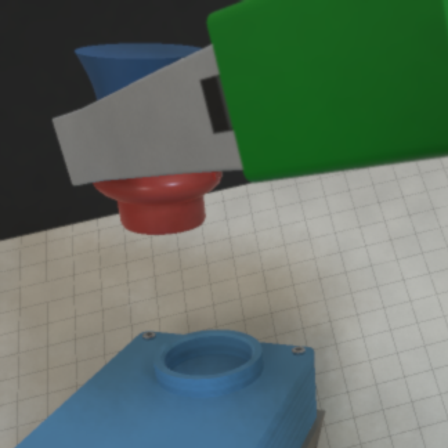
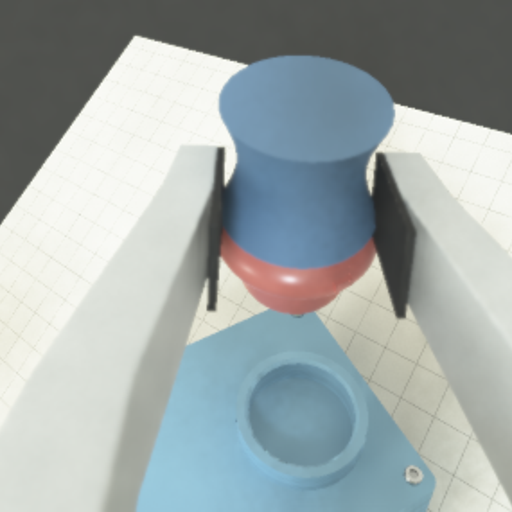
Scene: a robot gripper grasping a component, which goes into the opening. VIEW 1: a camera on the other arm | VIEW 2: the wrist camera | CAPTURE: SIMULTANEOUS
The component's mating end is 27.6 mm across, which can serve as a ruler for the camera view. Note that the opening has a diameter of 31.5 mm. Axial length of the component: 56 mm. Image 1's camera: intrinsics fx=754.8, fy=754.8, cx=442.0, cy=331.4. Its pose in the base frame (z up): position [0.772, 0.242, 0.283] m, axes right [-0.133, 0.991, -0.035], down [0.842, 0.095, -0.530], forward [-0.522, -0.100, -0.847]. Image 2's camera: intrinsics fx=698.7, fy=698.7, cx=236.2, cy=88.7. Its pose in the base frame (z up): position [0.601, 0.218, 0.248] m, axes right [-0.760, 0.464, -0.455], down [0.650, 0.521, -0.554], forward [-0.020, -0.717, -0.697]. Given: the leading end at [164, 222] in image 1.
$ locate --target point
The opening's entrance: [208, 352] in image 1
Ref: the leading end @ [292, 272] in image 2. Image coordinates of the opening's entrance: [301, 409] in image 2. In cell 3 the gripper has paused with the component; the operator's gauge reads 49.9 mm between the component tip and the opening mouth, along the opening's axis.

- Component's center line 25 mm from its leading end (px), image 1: [154, 149]
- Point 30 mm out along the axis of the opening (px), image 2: [308, 348]
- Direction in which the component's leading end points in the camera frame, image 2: [-0.01, 0.81, 0.58]
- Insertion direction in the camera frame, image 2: [-0.01, 0.81, 0.58]
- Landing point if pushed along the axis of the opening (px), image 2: [283, 379]
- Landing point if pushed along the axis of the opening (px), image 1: [181, 350]
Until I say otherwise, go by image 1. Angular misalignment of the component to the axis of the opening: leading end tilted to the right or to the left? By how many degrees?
0°
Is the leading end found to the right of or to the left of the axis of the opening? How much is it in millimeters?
9.5 mm left
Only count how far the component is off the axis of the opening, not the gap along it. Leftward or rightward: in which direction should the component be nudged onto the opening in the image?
Rightward
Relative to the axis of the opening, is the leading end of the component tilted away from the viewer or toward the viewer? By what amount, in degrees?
0°
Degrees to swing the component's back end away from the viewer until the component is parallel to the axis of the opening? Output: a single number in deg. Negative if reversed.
0
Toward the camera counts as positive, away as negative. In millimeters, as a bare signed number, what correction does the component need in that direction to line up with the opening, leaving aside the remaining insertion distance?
4.8
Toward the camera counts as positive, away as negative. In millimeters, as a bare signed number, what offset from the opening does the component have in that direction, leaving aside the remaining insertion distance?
-4.8
